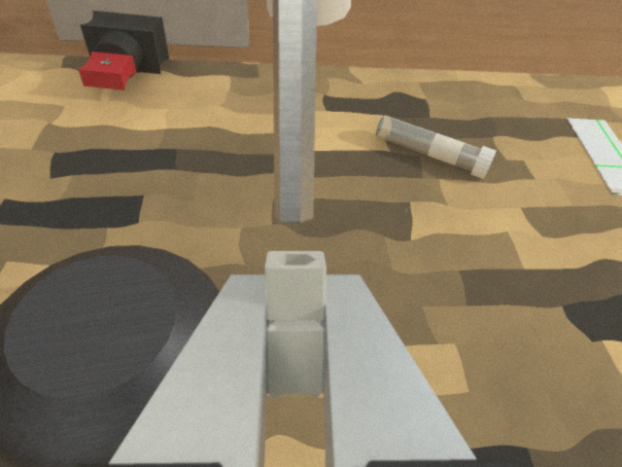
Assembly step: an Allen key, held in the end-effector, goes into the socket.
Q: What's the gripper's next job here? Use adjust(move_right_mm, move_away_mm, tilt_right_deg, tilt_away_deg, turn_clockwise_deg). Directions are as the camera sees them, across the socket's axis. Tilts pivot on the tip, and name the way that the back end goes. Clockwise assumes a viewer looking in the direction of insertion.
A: adjust(0.3, -1.3, 0, 1, -12)
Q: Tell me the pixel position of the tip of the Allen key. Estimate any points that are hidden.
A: (293, 218)
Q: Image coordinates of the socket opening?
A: (295, 259)
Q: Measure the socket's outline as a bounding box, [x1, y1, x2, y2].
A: [276, 253, 315, 265]
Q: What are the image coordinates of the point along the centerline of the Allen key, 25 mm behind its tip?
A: (294, 52)
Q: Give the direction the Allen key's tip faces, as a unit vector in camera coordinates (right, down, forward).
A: [-0.01, 0.96, 0.29]
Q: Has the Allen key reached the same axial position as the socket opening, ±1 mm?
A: No
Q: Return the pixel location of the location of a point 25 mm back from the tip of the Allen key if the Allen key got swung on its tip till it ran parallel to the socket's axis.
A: (294, 52)
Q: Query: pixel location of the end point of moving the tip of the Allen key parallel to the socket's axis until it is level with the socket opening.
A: (293, 256)
